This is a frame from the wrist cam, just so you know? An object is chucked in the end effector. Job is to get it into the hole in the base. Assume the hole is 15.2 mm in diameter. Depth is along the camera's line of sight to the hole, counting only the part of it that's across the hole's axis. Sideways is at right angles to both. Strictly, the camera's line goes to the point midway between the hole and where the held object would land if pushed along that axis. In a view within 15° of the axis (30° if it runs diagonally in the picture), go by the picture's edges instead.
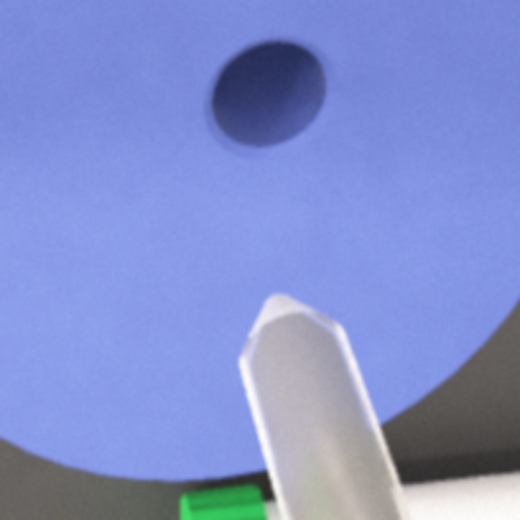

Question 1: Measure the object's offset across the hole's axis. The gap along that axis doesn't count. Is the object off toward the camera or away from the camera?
away from the camera

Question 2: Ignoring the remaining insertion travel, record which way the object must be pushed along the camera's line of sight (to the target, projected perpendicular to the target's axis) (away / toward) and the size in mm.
Toward, 1.1 mm
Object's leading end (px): (277, 304)
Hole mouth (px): (270, 99)
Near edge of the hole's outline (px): (254, 51)
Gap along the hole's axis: 44.0 mm
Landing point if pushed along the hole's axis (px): (221, 128)
